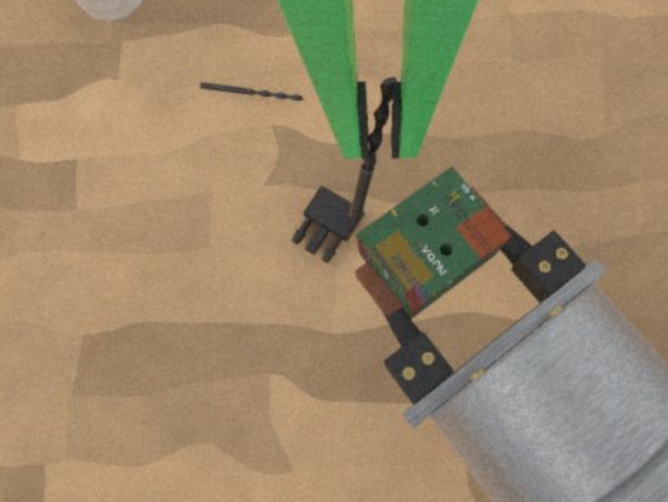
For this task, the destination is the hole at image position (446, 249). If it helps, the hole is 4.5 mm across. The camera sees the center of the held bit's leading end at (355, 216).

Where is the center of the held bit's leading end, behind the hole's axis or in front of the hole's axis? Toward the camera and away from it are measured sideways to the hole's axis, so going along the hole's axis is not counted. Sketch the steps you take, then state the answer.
Leading end at (355, 216), hole at (446, 249)
Gap along the axis ≈ 0.6 mm
Pushed straight in, it lands at (355, 216)
Its miss has a component of 23.1 px away from the viewer
Scale that way ≈ 2.82 px/mm
Offset = 23.1 / 2.82 = 8.2 mm
So: Behind
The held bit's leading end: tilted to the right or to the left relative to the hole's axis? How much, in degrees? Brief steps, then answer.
Leading end at (355, 216)
50 mm back along its center line: (378, 123)
If it were straight, that would be at (345, 154)
The difference has a component of 28.1 px to the right
At about 3.87 px/mm, that's 28.1 / 3.87 = 7.3 mm
Its back end leans asin(7.3 / 50) = 8° that way, so its leading end points to the left
So: Left, 8°
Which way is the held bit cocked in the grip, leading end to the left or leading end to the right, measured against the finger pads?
Left
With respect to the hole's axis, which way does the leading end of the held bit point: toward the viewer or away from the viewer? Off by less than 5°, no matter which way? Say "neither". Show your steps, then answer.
Leading end at (355, 216)
50 mm back along its center line: (378, 123)
If it were straight, that would be at (345, 154)
The difference has a component of 37.3 px away from the viewer
At about 3.54 px/mm, that's 37.3 / 3.54 = 10.5 mm
Its back end leans asin(10.5 / 50) = 12° that way, so its leading end points toward the viewer
So: Toward
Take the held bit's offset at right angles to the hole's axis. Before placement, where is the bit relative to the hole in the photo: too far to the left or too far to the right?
It's too far to the left.
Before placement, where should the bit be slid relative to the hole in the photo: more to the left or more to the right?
It should be slid more to the right.
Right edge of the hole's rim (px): (453, 250)
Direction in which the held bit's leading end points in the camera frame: [-0.19, 0.46, 0.87]
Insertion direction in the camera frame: [-0.02, 0.28, 0.96]
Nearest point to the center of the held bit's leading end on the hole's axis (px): (446, 249)
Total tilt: 15°
